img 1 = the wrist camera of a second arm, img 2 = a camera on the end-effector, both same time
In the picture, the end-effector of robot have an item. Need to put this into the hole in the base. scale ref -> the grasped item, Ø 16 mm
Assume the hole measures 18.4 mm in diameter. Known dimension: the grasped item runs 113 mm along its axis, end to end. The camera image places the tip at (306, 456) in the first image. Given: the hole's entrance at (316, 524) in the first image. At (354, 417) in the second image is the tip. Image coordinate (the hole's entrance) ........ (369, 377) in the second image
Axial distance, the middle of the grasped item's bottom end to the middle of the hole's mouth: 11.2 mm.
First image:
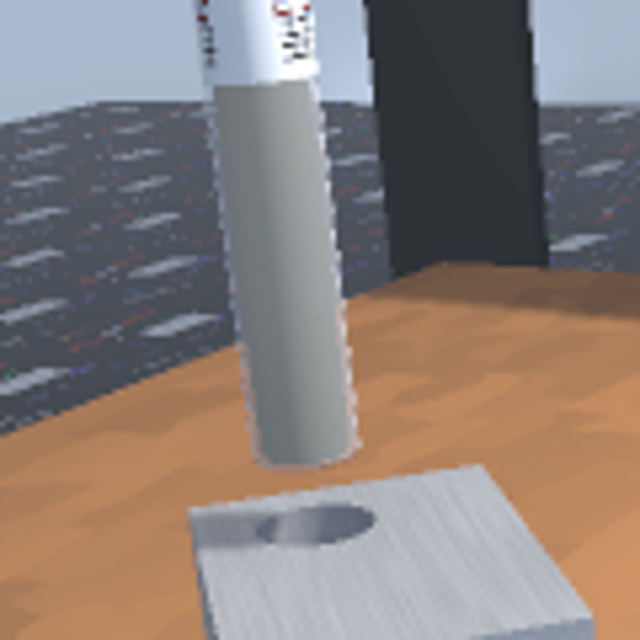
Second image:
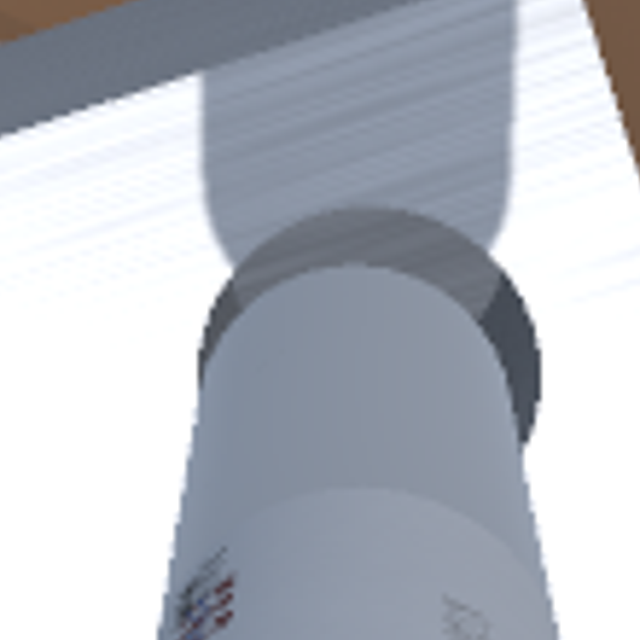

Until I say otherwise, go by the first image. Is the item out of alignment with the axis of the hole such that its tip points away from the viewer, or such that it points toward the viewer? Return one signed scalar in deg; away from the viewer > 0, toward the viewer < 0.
0
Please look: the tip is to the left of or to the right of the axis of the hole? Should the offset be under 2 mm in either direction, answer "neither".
neither
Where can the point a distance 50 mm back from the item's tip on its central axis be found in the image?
(265, 122)
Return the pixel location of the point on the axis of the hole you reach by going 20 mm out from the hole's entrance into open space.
(300, 399)
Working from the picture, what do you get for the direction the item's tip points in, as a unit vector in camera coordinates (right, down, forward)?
[0.08, 0.94, 0.32]
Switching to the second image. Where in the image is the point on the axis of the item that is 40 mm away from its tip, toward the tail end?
(357, 595)
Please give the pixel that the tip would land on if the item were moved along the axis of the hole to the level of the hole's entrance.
(353, 378)
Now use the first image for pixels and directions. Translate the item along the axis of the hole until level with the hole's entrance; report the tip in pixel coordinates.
(315, 526)
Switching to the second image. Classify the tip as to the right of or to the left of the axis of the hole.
left
